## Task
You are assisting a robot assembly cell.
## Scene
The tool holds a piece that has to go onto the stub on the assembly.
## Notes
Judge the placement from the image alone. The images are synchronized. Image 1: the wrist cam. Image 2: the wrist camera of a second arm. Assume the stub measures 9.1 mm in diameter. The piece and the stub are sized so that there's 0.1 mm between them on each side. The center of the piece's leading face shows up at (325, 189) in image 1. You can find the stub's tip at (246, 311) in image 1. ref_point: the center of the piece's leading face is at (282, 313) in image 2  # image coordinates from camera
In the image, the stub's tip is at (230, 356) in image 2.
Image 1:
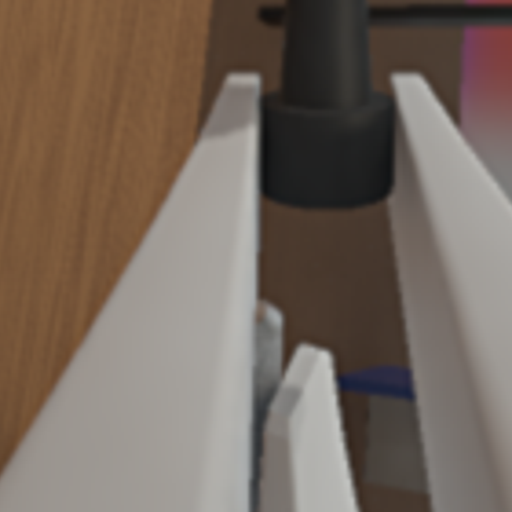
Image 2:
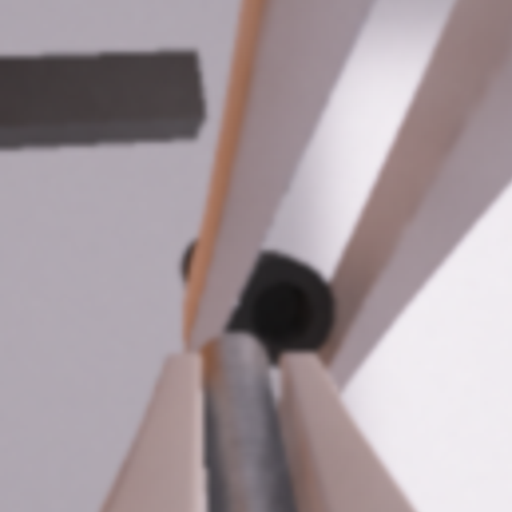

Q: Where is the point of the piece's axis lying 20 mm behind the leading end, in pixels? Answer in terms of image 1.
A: (326, 27)
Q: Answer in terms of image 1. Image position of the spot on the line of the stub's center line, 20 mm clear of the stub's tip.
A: (245, 185)
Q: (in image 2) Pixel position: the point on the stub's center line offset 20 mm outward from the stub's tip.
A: (221, 288)
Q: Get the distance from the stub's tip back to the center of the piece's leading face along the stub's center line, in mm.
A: 19.1 mm
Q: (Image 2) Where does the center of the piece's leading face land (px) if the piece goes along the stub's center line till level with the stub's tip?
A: (299, 380)
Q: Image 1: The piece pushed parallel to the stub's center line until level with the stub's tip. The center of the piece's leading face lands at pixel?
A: (322, 309)
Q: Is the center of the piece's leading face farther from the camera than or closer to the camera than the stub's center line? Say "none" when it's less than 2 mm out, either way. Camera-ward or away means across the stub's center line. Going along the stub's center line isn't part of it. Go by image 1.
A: none
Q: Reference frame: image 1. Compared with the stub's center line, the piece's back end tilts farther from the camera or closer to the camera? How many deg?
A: Farther, 19°
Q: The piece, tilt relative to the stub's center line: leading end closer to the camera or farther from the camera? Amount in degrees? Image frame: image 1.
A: Closer, 19°
